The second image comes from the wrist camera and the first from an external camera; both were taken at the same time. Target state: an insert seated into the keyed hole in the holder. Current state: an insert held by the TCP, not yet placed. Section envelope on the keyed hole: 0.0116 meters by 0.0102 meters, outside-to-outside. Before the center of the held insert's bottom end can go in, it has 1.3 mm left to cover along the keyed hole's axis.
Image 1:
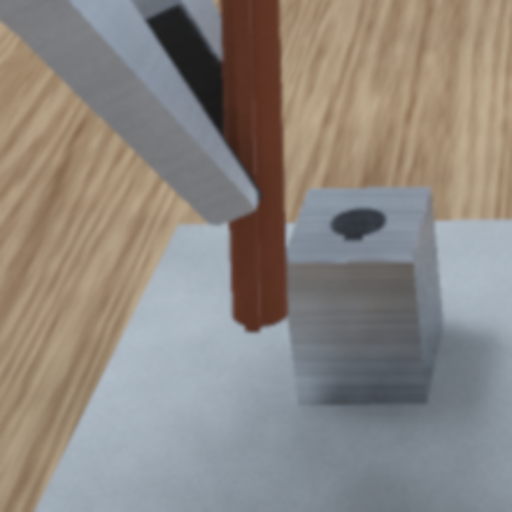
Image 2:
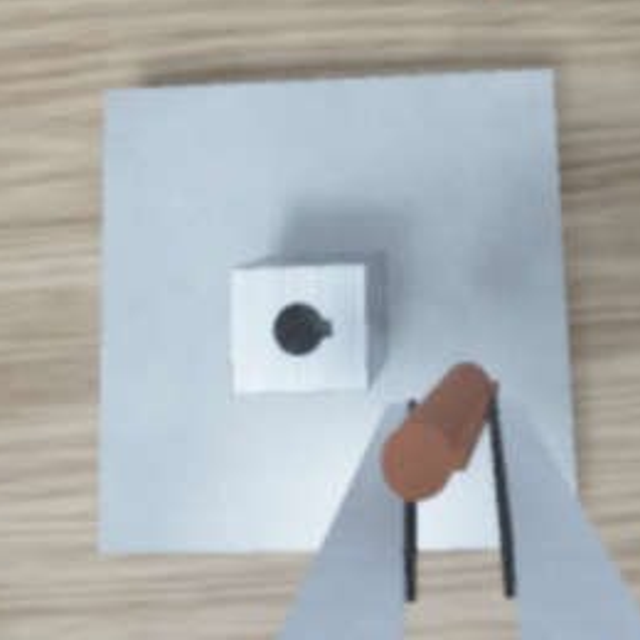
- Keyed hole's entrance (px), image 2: (298, 329)
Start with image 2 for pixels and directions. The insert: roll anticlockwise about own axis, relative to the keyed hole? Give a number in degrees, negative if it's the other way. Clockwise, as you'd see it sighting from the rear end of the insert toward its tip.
0
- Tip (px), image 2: (466, 387)
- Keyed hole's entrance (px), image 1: (358, 222)
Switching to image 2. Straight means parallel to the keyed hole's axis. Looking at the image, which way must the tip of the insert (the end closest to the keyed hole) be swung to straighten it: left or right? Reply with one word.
left
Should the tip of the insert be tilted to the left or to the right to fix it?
The tip should be tilted to the left.
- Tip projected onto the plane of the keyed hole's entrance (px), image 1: (261, 320)
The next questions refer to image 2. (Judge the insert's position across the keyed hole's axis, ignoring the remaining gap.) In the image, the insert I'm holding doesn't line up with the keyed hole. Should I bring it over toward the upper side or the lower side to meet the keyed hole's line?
upper
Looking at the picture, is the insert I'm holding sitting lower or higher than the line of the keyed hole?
lower
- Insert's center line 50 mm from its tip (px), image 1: (250, 24)
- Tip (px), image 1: (260, 313)
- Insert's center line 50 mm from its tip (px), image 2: (425, 448)
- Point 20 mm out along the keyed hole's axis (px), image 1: (347, 121)
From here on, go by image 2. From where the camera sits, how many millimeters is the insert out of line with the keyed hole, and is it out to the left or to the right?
31.8 mm, to the right
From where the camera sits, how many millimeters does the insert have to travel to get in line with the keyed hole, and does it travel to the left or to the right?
31.8 mm, to the left
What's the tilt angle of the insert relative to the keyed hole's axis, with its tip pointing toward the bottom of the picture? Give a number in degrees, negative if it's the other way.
4
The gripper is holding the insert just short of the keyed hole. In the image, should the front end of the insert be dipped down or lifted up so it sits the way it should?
up
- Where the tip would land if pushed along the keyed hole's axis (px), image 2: (467, 386)
